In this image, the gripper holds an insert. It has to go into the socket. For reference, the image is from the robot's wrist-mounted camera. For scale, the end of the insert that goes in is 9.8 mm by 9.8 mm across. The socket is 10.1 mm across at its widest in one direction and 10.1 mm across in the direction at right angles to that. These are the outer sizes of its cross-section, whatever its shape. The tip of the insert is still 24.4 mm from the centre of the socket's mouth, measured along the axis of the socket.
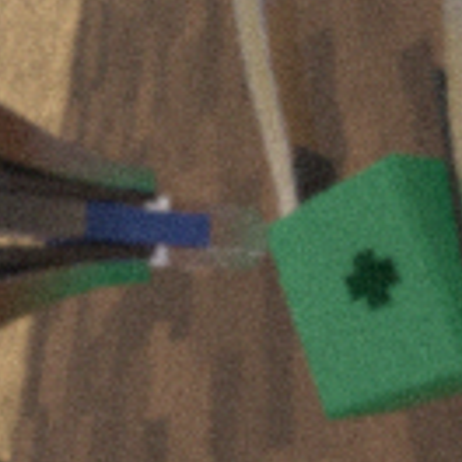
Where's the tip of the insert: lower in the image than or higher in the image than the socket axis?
higher
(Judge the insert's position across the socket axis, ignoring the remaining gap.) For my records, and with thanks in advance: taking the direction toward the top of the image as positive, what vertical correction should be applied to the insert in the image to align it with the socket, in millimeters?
-6 mm
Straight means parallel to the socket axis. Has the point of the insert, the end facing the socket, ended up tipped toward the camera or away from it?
Away from it
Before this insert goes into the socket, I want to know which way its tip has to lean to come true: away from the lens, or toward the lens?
Toward the lens
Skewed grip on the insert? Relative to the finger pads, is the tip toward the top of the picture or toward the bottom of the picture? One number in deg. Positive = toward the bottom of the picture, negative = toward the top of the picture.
2
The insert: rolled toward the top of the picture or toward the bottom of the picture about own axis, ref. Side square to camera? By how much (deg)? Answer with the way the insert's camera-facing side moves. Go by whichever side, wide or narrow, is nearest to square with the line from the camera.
5° up
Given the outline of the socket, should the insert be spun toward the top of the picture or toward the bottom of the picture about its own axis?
up
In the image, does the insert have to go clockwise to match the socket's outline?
No.
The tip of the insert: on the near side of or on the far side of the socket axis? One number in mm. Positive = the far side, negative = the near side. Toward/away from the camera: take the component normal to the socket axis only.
4
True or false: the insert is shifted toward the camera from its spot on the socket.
False
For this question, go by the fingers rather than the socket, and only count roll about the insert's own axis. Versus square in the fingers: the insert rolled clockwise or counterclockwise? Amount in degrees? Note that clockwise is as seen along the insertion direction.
4° counterclockwise
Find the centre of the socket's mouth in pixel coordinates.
(370, 279)
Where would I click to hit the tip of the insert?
(251, 239)
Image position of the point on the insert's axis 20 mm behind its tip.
(159, 231)
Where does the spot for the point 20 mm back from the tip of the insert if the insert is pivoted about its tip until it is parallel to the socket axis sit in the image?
(154, 236)
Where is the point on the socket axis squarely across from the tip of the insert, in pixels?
(269, 278)
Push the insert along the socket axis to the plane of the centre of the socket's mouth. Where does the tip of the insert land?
(351, 243)
